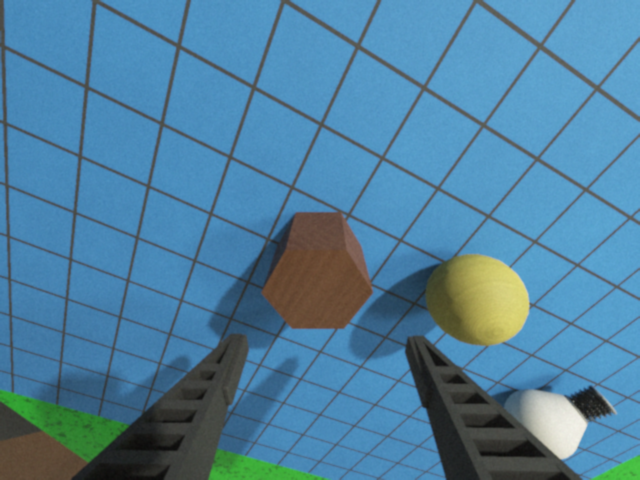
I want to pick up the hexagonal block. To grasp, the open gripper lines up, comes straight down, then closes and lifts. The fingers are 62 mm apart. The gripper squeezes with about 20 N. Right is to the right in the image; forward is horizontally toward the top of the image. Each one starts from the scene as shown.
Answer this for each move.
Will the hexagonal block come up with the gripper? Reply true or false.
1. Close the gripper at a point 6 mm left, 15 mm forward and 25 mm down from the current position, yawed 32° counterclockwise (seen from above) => true
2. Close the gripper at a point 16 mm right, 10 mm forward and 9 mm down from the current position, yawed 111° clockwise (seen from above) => false
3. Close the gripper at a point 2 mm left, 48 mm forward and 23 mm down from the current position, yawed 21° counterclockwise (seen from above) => false
